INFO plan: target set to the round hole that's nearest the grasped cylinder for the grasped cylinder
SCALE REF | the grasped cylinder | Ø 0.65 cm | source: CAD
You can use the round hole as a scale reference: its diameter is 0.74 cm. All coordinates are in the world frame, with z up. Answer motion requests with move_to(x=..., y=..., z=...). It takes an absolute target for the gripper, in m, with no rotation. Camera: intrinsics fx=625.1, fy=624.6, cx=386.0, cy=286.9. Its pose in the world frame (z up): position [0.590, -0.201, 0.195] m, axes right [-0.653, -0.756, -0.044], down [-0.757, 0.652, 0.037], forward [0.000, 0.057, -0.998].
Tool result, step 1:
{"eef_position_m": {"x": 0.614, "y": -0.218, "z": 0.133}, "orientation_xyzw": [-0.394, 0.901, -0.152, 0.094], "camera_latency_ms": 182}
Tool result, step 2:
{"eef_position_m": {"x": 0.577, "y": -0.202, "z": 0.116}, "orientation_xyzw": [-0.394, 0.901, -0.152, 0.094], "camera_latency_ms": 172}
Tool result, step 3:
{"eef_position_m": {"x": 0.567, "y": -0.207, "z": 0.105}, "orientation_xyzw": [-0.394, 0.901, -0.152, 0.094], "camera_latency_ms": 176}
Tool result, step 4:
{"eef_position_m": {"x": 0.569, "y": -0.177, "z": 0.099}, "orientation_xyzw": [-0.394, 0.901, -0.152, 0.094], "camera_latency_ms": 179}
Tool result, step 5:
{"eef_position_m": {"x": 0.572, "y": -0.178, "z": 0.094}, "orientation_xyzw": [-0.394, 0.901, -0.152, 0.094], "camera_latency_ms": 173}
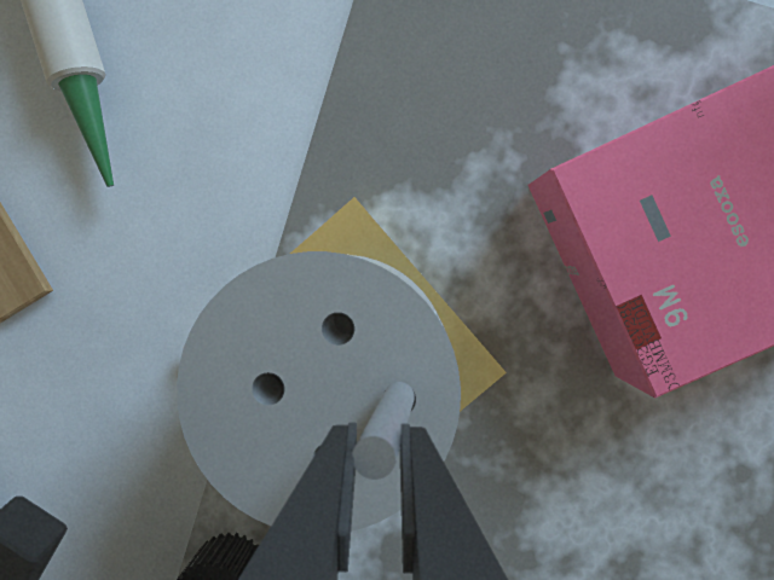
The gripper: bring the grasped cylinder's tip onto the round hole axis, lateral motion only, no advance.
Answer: move_to(x=0.571, y=-0.177, z=0.094)
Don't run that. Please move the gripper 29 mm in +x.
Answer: move_to(x=0.601, y=-0.178, z=0.094)
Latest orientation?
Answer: [-0.394, 0.901, -0.152, 0.094]
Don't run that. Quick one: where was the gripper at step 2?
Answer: {"x": 0.577, "y": -0.202, "z": 0.116}
